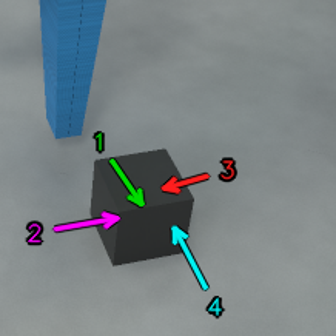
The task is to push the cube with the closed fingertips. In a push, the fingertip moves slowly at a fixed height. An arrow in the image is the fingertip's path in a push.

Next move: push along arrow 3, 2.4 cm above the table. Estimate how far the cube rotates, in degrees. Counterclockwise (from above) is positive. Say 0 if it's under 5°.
0
